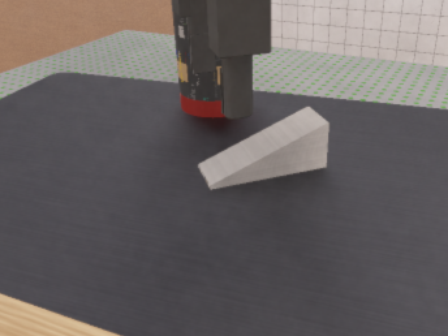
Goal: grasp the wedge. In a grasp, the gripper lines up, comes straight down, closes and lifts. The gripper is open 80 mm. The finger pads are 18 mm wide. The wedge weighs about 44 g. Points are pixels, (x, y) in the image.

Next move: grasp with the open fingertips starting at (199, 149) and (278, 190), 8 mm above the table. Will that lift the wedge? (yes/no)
no
